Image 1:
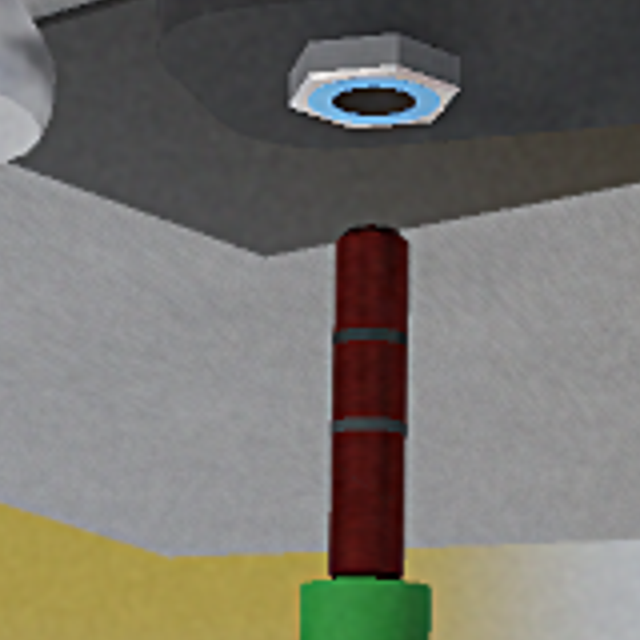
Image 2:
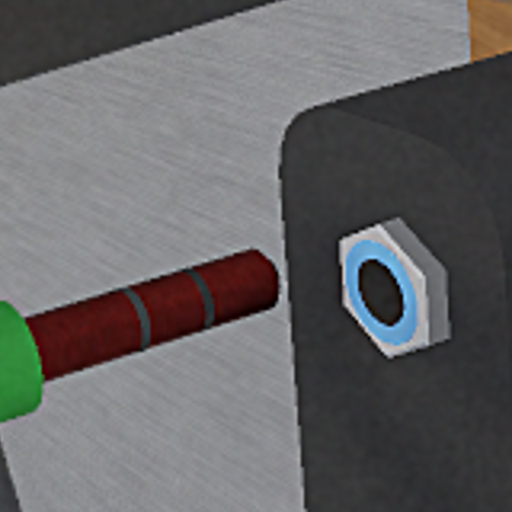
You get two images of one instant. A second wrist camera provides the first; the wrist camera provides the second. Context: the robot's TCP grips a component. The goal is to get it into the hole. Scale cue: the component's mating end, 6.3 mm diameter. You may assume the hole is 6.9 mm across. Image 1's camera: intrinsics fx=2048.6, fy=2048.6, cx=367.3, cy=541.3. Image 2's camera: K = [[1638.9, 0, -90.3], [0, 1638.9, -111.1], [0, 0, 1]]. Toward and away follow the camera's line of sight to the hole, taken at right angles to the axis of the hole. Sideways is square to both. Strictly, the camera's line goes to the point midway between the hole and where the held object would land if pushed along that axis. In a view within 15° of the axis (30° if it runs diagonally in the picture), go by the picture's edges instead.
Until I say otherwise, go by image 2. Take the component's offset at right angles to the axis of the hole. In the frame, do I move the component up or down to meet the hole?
down
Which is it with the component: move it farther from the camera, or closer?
Move it closer to the camera, 5.0 mm.
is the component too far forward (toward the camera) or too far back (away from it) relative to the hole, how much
too far back, 5.0 mm
